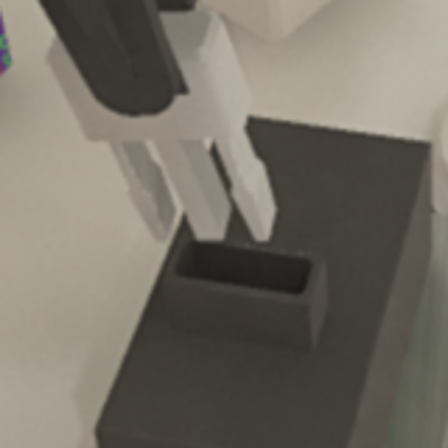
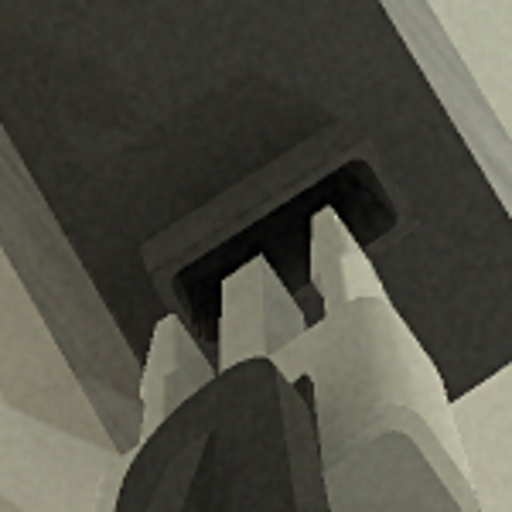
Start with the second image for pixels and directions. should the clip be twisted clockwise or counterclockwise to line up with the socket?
clockwise
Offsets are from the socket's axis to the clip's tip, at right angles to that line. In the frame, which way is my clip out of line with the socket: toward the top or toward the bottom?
bottom
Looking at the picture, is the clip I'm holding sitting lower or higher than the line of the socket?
lower
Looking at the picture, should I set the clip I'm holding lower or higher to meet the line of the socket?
higher
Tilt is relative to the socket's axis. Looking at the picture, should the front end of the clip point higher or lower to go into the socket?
lower
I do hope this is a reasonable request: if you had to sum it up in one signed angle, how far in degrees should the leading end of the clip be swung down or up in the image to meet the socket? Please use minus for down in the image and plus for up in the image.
-8.2°
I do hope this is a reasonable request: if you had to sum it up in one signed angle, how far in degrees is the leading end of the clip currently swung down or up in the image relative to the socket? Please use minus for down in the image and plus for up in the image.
+8.2°
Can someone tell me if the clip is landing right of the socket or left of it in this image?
It's landing left of it.
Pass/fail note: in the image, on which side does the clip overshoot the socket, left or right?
Left
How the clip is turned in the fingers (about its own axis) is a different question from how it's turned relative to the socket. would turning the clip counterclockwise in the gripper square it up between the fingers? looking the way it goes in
yes
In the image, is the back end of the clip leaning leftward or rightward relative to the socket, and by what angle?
Leftward, 6.6°
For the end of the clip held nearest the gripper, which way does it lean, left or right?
left
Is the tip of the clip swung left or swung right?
It's swung right.
